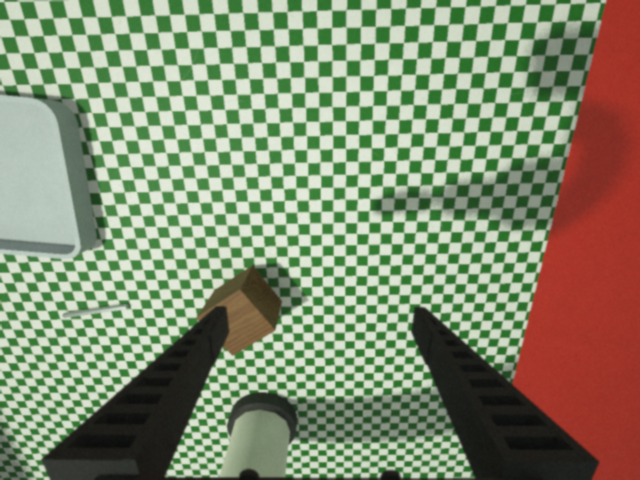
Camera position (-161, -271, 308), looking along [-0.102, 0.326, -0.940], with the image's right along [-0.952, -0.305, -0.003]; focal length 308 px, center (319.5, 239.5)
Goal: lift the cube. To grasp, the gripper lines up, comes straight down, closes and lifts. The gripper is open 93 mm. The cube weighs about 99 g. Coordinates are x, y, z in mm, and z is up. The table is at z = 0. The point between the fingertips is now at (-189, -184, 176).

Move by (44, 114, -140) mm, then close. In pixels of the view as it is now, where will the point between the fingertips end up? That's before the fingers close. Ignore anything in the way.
(246, 318)

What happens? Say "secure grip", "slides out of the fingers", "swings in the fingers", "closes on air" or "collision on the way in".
secure grip

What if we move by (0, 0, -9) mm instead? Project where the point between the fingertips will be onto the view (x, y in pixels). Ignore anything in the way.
(320, 309)

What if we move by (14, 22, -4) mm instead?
(283, 340)
